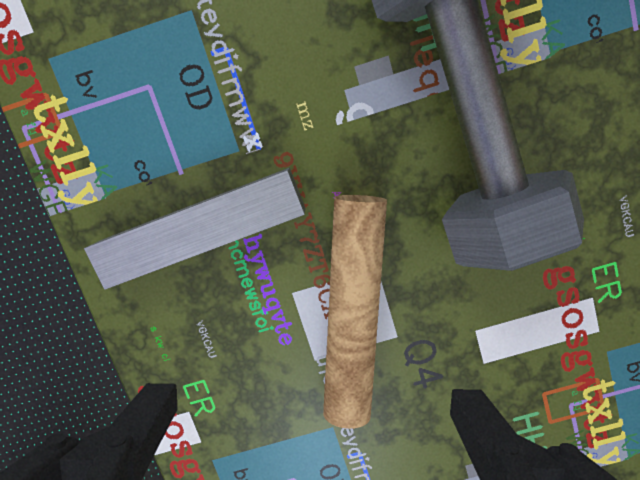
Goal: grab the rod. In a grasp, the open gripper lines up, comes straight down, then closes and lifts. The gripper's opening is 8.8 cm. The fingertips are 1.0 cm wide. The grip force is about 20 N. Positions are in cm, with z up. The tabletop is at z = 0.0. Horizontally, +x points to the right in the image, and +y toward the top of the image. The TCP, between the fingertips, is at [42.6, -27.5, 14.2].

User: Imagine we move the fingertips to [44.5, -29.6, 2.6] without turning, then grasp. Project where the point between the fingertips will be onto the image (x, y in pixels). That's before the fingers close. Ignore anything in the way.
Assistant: [350, 321]

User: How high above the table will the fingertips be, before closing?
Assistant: 2.6 cm

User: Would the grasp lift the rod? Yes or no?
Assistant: No

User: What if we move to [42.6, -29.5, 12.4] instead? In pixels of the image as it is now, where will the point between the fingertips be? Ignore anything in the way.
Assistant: [314, 422]

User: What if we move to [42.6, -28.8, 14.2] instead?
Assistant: [314, 437]
